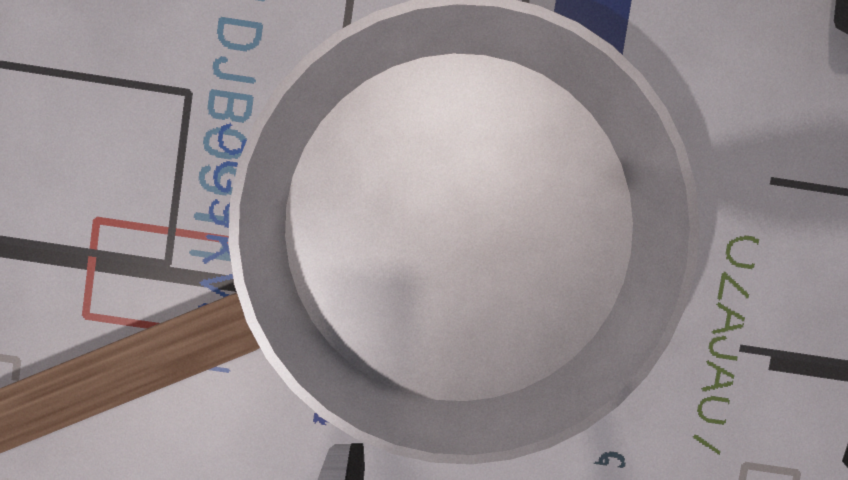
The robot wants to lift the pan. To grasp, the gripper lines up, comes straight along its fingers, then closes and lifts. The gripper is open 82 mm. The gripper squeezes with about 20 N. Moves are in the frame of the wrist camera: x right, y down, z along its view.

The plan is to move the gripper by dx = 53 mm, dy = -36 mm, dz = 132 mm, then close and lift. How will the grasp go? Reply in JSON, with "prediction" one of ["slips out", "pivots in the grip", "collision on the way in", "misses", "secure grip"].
{"prediction": "pivots in the grip"}

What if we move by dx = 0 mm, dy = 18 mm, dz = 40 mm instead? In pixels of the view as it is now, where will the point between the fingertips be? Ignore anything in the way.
[556, 470]

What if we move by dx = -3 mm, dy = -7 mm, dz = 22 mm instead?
[558, 379]

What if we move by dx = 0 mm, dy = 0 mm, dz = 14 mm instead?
[584, 426]
